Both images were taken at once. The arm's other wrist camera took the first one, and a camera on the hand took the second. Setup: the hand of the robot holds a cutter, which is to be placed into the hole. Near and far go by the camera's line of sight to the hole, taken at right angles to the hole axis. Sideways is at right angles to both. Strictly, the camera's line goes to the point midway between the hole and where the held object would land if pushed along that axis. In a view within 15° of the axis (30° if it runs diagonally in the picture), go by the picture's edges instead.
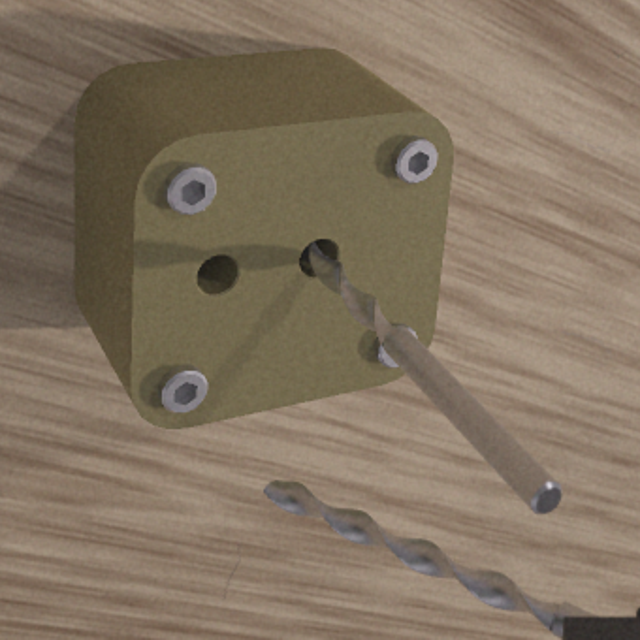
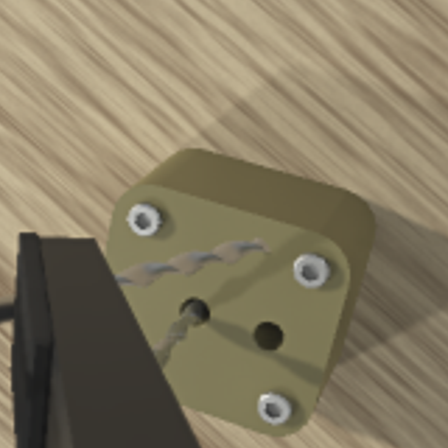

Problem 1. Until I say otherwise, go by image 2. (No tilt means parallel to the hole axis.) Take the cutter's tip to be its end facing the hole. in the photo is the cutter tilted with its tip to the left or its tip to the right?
right
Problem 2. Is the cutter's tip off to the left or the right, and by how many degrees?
The right, 29°
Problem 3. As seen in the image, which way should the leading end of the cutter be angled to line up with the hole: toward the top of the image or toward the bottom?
top
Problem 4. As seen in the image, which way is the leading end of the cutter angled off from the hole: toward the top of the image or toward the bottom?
bottom
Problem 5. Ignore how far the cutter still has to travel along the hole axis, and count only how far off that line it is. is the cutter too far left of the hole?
no
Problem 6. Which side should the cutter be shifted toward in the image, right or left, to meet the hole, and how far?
Left, 0.9 mm
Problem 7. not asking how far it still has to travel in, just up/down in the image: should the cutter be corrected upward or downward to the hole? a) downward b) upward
a
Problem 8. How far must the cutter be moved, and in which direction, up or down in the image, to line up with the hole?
18.7 mm down
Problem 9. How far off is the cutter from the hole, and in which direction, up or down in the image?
18.7 mm up
